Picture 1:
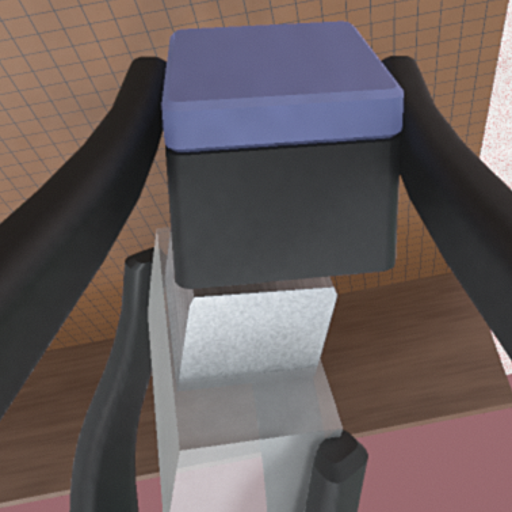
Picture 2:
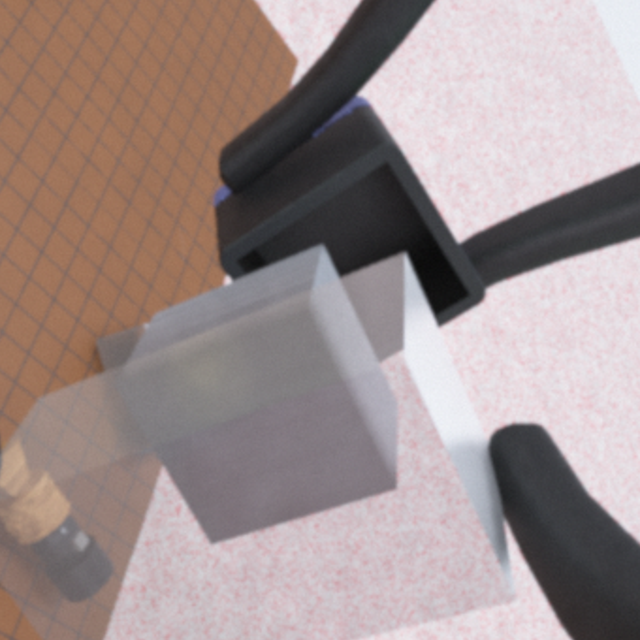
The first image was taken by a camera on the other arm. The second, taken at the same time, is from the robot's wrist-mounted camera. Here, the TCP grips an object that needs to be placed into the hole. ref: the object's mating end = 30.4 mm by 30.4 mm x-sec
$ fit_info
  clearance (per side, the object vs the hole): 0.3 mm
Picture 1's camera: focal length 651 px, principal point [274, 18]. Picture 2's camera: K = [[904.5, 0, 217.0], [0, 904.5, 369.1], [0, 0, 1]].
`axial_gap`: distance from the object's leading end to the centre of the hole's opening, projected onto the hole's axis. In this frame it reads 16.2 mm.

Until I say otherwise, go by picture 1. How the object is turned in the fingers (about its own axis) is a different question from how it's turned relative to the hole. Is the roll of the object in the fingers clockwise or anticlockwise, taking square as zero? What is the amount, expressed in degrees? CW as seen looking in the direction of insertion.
27° anticlockwise
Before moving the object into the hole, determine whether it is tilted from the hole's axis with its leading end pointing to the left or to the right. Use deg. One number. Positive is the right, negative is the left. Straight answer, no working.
10
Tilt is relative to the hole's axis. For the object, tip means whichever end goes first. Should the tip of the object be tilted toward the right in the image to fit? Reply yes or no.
no
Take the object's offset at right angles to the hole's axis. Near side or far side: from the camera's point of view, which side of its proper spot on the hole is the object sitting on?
Far side
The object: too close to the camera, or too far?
Too far
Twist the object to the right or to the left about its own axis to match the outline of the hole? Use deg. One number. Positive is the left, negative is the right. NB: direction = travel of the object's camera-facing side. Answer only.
8
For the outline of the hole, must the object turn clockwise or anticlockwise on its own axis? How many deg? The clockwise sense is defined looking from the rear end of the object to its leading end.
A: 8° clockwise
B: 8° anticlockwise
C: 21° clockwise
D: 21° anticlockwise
B
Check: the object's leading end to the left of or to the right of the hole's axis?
left
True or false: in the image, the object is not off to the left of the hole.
False
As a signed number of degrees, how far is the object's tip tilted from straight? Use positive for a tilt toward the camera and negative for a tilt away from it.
+8°
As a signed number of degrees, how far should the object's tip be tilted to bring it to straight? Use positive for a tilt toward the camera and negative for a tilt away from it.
-8°
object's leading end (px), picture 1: [251, 239]
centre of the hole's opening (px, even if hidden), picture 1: [275, 215]
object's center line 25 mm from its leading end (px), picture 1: [235, 320]
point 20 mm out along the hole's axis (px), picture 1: [277, 303]
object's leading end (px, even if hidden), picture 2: [277, 354]
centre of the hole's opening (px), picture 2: [355, 278]
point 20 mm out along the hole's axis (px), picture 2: [375, 331]
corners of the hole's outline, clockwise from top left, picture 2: [235, 260], [387, 160], [471, 295], [326, 380]
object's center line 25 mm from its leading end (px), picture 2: [256, 432]
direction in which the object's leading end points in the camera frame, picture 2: [0.18, -0.46, 0.87]
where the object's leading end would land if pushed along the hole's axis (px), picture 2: [269, 310]
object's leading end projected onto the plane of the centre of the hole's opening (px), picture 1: [249, 173]
